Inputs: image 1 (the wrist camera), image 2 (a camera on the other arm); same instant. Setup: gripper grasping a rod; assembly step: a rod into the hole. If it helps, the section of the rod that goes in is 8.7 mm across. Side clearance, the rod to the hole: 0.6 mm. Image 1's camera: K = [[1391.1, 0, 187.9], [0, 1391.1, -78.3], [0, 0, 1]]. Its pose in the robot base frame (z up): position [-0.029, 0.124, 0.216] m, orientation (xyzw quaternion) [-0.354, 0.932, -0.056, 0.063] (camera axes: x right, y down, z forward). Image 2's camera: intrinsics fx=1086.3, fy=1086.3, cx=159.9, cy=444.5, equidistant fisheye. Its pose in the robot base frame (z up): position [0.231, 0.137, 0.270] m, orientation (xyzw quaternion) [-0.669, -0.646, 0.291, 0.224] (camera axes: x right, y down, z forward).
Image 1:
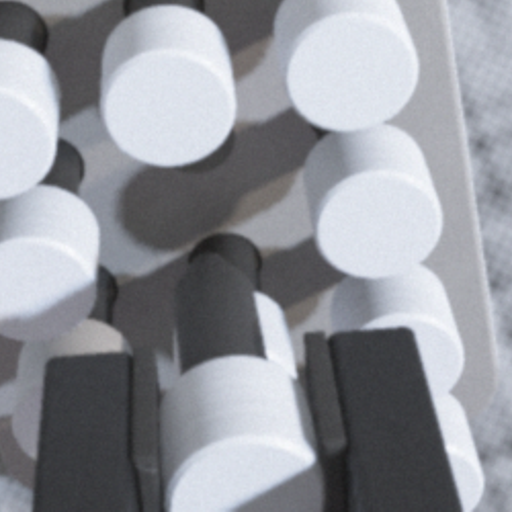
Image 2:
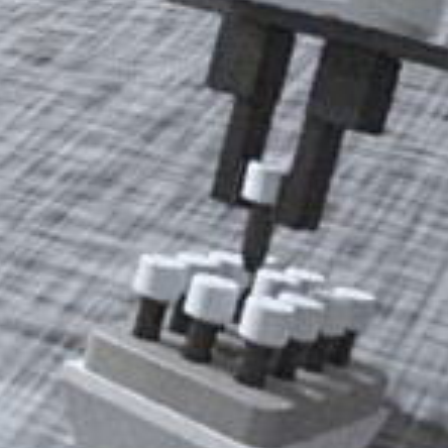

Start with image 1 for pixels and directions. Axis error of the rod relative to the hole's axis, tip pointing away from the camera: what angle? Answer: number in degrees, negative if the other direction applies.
0.2
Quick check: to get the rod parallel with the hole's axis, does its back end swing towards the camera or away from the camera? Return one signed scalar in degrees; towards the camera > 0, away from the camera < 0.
-0.2
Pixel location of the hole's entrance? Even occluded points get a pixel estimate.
[195, 140]
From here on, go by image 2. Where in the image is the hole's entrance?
[229, 353]
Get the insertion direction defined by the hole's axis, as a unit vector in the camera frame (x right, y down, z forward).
[-0.24, 0.90, 0.36]
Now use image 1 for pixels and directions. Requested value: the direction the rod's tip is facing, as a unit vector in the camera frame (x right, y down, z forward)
[-0.09, -0.38, 0.92]
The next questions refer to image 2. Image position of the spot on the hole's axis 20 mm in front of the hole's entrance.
[246, 292]
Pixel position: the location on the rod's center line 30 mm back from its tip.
[270, 176]
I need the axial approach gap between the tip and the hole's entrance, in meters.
0.0267 m
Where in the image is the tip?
[249, 271]
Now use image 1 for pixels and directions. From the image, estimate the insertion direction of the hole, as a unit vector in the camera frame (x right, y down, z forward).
[-0.03, -0.39, 0.92]
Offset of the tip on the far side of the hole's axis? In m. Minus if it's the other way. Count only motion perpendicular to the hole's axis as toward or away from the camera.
-0.0005
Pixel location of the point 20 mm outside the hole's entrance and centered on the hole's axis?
[202, 235]
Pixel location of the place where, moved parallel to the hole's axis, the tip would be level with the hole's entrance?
[198, 136]
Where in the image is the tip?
[208, 267]
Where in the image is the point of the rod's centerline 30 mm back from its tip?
[242, 476]
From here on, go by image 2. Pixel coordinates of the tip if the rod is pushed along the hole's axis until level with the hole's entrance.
[227, 352]
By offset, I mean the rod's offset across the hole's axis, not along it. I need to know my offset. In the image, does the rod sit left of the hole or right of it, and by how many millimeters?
Left of it, 0.6 mm
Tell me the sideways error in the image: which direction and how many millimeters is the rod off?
Left, 0.6 mm
